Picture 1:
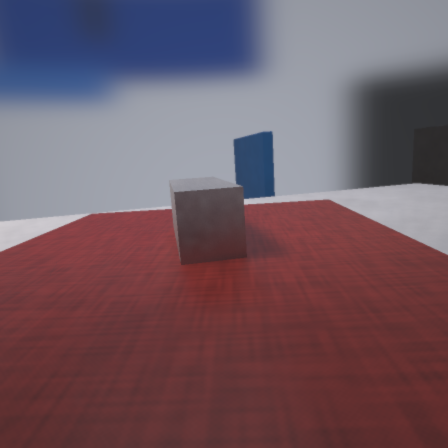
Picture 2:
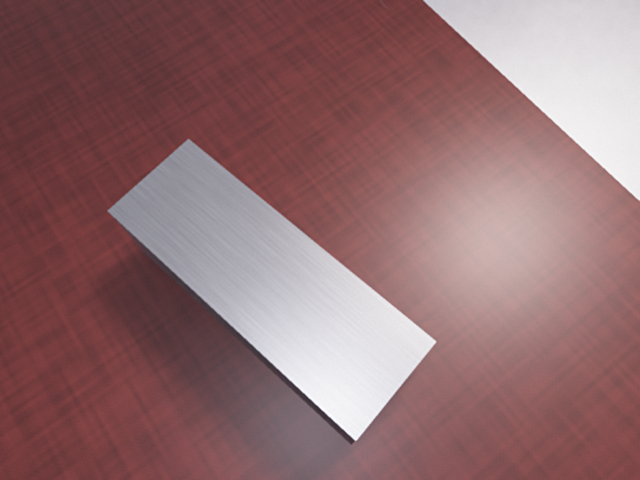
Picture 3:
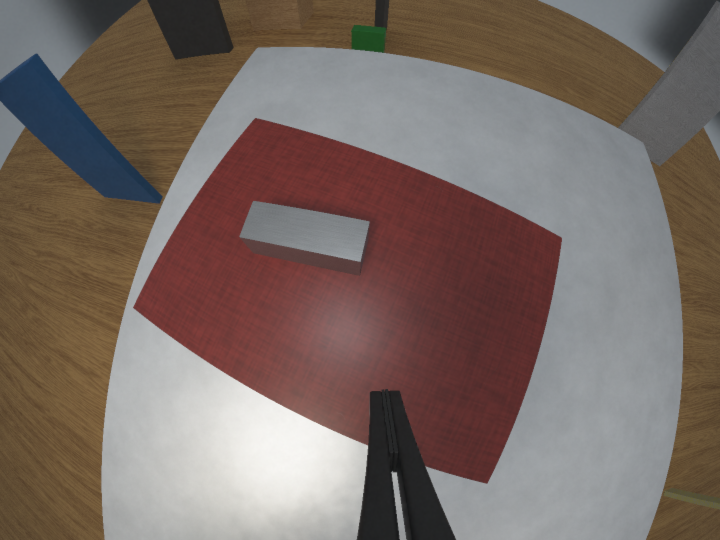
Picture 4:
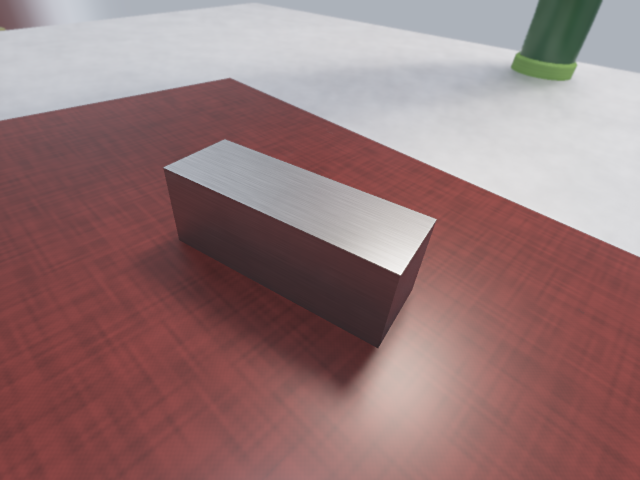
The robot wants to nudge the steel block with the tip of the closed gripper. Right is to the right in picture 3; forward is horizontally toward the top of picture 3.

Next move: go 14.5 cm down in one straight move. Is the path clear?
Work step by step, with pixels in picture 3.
Path of the gripper's tip: [384, 399] to [369, 379]
Height above the table: 18.6 cm to 4.2 cm
Nothing is in the way.
Answer: Yes.
